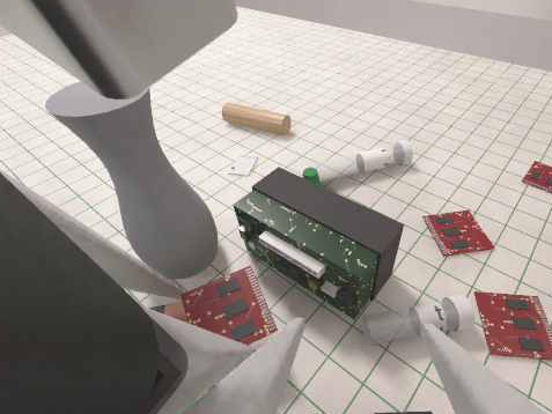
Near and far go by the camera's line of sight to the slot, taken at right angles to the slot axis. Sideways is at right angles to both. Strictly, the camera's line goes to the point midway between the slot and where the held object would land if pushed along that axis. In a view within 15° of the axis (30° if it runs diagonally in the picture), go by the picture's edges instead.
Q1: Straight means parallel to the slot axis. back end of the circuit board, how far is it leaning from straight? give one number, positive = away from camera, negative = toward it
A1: +17°
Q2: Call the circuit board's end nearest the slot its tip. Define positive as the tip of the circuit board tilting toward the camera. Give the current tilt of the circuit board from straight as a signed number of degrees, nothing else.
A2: 17
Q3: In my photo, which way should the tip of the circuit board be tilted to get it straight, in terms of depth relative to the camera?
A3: Away from the camera
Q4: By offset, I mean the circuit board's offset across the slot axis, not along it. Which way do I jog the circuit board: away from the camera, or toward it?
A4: toward
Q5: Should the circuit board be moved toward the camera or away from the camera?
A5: toward the camera
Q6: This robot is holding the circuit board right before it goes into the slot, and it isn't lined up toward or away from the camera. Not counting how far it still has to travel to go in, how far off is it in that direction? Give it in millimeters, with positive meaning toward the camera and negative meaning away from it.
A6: -3 mm
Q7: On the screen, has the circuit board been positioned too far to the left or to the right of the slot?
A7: It has been positioned too far to the right.
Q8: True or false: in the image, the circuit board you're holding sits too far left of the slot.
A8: False
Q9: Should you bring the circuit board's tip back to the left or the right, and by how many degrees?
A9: The left, 22°
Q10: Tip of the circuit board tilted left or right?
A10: Right
